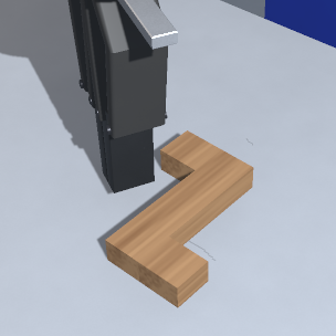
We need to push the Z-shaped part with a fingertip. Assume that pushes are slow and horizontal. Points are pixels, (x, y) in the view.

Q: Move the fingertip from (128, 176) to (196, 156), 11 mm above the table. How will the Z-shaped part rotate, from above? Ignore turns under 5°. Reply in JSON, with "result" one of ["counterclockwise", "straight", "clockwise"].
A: {"result": "clockwise"}
